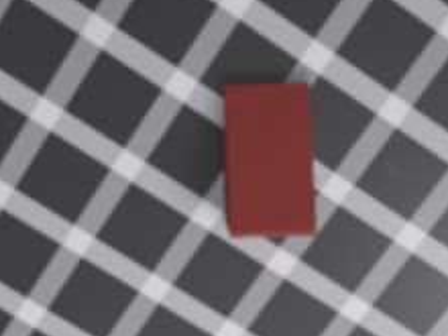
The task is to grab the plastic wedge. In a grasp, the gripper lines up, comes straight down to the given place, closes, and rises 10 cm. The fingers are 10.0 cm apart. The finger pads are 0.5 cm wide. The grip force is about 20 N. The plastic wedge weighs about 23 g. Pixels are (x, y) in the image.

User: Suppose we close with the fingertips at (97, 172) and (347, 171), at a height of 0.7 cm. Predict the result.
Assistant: It's held firmly, and lifts cleanly.
